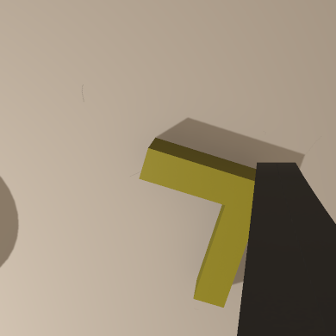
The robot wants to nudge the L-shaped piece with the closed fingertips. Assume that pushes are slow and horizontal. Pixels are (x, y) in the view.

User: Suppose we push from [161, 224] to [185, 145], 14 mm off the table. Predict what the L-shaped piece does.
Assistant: It slides, and turns clockwise by about 30° (seen from above).
